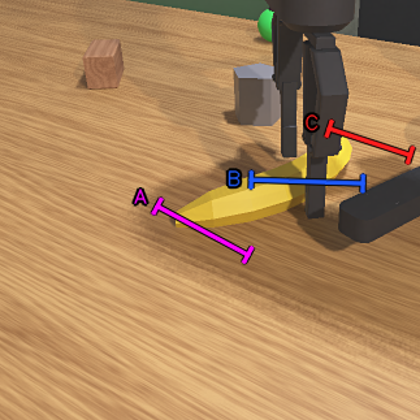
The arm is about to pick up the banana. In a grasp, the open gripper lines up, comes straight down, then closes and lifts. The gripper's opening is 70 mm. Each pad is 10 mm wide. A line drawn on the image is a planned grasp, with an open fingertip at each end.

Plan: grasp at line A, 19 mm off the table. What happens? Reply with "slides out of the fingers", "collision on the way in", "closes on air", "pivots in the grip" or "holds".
closes on air
